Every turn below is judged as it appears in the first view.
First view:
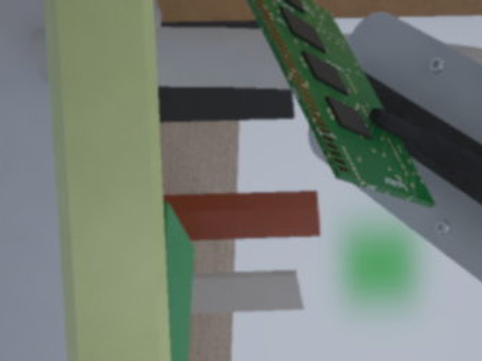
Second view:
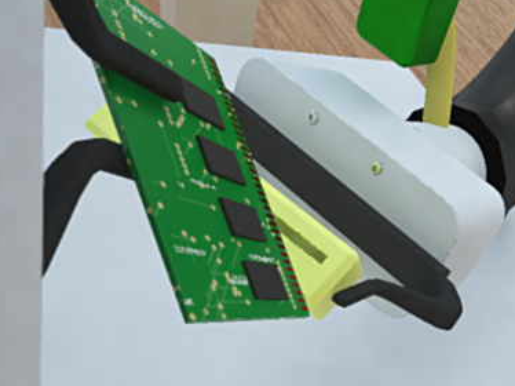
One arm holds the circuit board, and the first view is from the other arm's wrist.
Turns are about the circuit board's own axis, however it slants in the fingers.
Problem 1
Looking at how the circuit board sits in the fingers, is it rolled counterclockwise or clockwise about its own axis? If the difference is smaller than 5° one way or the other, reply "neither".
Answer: Clockwise
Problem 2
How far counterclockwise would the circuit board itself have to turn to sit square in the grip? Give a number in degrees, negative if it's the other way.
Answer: +23
